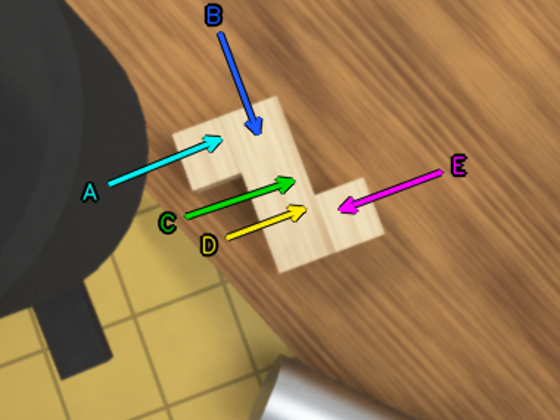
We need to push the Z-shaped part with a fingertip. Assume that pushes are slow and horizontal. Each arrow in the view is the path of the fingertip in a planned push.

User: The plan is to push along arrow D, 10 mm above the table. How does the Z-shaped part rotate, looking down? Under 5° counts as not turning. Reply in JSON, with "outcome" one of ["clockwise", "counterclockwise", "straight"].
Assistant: {"outcome": "counterclockwise"}
